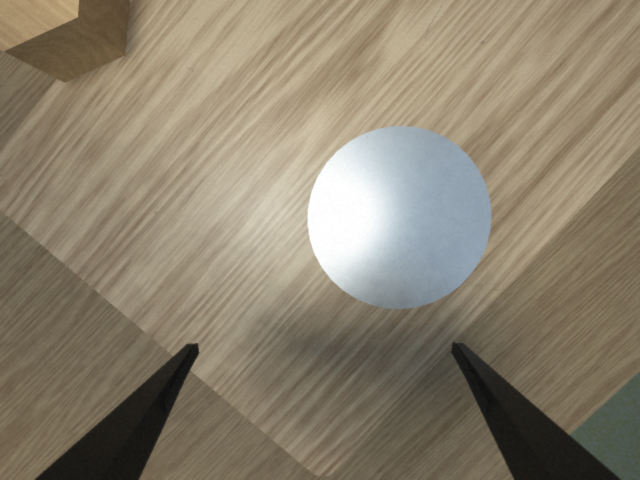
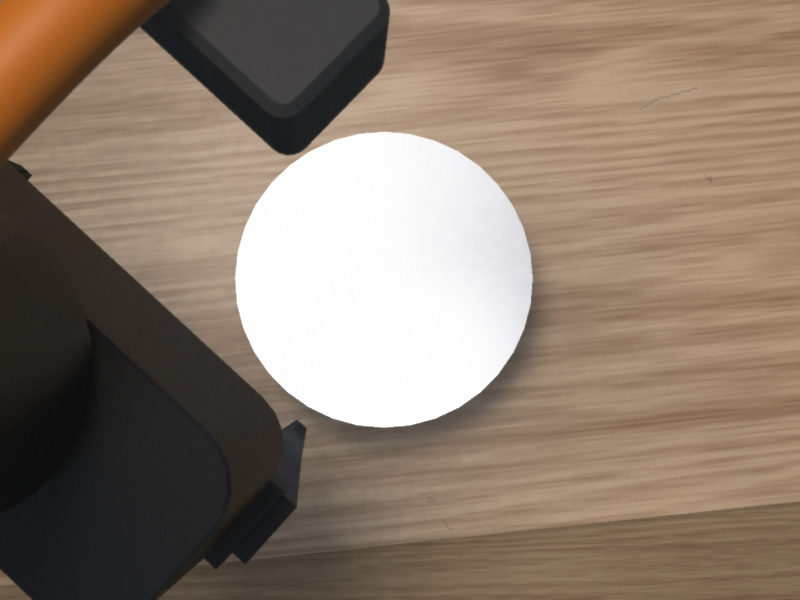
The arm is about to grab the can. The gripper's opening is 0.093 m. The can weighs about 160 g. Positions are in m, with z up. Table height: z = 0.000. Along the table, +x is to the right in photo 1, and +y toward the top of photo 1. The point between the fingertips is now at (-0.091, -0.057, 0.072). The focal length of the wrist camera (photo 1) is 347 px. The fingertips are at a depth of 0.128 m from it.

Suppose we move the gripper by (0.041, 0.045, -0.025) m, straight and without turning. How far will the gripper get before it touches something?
All the way

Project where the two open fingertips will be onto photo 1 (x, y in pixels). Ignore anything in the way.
(310, 224) and (528, 222)

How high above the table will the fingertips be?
0.047 m
